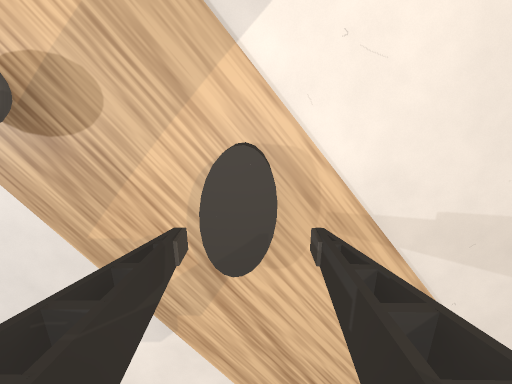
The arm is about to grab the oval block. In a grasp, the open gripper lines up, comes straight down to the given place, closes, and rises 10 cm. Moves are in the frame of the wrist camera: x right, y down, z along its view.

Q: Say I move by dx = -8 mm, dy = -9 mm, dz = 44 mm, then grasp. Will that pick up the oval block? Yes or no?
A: Yes

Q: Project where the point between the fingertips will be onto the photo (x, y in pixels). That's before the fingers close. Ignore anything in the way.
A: (240, 214)

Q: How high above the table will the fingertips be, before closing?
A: 19 mm

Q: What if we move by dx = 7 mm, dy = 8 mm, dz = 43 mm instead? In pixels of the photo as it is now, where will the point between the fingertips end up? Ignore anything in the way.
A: (259, 238)

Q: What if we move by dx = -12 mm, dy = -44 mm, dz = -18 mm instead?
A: (222, 154)

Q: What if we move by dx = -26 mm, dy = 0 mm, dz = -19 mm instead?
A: (193, 246)

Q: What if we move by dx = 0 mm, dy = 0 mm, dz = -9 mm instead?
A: (248, 242)

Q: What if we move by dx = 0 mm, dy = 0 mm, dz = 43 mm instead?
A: (250, 227)

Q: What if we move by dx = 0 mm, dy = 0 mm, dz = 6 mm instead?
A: (249, 236)

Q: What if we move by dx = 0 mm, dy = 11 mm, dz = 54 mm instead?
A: (250, 239)
